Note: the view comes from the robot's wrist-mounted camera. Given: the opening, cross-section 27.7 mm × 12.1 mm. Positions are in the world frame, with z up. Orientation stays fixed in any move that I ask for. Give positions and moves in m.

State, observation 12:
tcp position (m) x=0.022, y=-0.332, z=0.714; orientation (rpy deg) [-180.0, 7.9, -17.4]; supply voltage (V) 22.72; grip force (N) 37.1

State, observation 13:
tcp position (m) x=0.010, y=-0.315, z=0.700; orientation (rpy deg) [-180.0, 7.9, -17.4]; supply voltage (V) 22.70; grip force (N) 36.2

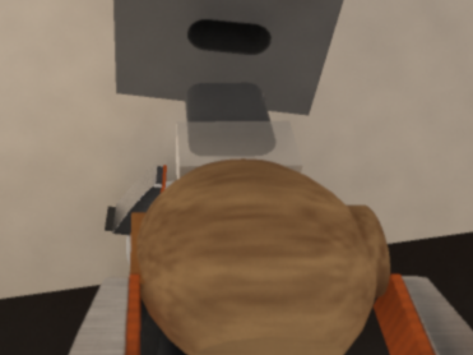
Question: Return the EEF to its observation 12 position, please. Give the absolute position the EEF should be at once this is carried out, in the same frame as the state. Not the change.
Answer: x=0.022, y=-0.332, z=0.714

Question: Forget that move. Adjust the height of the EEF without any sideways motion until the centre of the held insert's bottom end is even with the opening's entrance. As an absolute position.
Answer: x=0.010, y=-0.315, z=0.684
